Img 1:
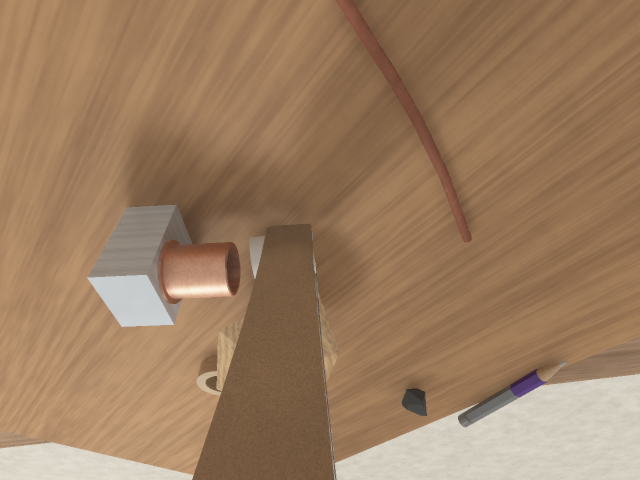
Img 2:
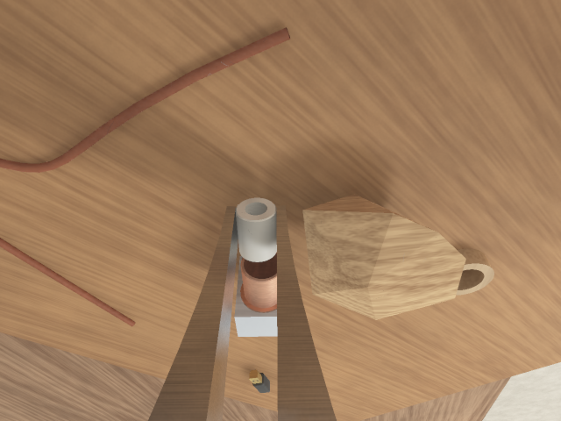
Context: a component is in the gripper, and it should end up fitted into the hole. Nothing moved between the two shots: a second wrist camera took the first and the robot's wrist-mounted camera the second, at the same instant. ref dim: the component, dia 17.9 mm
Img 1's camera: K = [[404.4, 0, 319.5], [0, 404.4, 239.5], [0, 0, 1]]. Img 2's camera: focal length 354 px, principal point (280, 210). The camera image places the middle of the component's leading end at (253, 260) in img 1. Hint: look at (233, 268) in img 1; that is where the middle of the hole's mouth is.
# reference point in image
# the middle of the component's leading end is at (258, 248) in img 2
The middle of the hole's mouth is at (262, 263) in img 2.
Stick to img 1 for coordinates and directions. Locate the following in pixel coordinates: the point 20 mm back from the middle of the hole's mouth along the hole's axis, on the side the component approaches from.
(284, 266)

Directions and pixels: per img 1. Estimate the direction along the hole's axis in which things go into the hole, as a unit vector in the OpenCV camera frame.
[-1.00, 0.05, 0.06]

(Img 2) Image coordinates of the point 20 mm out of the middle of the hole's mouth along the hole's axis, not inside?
(260, 235)

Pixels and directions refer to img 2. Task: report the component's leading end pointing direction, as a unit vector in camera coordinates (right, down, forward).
[0.01, 0.81, 0.58]

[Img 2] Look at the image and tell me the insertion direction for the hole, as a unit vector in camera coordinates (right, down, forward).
[0.00, 0.72, 0.70]

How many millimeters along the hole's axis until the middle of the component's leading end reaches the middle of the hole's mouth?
8 mm

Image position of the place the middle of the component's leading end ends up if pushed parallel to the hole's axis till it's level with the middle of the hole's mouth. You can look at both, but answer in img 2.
(259, 259)

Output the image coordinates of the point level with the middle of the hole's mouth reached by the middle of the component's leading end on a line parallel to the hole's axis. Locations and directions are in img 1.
(233, 261)

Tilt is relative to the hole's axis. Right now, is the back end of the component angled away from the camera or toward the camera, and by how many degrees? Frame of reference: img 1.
Away from the camera, 6 degrees

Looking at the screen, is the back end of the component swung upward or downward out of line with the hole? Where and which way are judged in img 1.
upward

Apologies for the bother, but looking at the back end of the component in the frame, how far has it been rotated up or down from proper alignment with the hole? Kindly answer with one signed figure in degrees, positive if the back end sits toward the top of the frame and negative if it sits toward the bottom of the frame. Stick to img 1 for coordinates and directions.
+6°

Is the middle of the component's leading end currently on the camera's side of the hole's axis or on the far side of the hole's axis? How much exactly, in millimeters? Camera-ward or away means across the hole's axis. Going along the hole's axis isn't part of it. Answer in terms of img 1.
0 mm

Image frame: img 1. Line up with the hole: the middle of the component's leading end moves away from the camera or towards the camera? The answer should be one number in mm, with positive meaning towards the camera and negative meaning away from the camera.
0

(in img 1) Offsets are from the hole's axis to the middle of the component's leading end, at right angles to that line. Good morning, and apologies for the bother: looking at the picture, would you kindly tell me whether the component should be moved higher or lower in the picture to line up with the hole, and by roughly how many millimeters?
Lower, by 3 mm
